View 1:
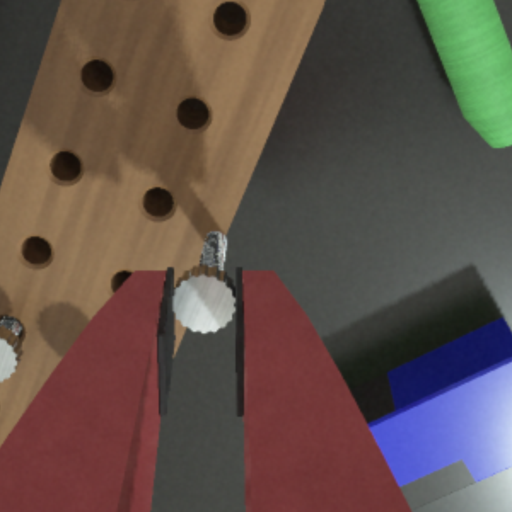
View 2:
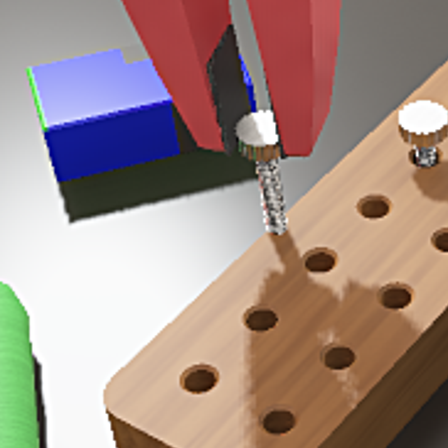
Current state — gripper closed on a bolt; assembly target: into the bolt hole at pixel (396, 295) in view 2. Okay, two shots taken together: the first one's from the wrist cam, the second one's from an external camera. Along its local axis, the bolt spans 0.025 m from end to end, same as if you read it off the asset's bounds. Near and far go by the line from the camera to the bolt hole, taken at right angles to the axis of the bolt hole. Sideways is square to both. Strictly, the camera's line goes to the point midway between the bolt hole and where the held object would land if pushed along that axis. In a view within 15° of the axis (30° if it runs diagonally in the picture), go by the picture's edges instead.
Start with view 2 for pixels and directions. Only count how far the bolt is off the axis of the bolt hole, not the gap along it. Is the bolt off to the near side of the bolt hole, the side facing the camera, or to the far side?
far
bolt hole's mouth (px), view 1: (64, 167)
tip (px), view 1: (215, 240)
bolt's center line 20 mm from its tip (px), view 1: (206, 290)
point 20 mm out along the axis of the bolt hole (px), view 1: (32, 207)
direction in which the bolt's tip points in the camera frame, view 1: [0.06, -0.30, 0.95]
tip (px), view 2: (276, 228)
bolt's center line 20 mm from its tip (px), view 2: (264, 147)
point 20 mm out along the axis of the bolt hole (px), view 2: (389, 215)
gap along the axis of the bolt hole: 0.1 mm
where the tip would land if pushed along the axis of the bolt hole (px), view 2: (277, 228)
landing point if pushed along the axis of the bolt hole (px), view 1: (216, 240)

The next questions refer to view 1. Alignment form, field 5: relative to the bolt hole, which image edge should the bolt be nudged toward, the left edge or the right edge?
Left edge

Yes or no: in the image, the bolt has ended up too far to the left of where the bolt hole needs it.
No
